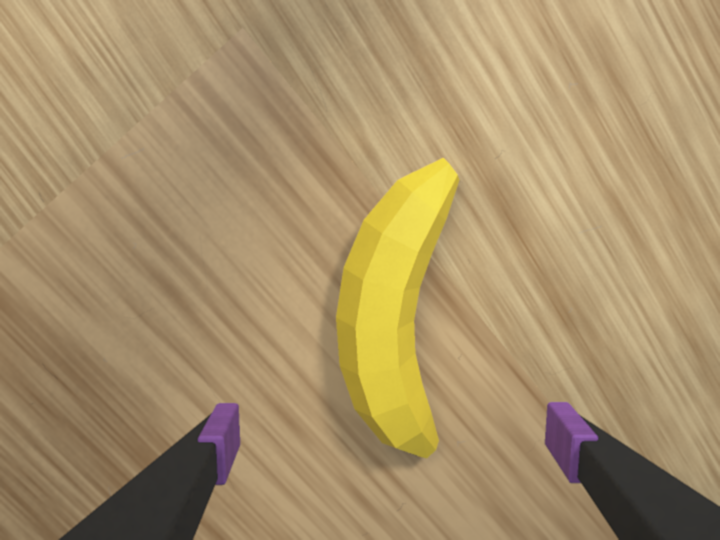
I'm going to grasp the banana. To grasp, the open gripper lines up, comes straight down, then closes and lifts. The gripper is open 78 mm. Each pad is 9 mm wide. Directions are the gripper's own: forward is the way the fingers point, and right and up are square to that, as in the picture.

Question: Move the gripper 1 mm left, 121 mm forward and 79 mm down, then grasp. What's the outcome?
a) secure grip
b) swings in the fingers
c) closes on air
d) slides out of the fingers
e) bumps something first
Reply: d

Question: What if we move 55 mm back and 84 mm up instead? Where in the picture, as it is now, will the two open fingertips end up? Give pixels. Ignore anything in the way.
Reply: [137, 30] and [714, 32]

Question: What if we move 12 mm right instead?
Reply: [286, 426] and [590, 425]
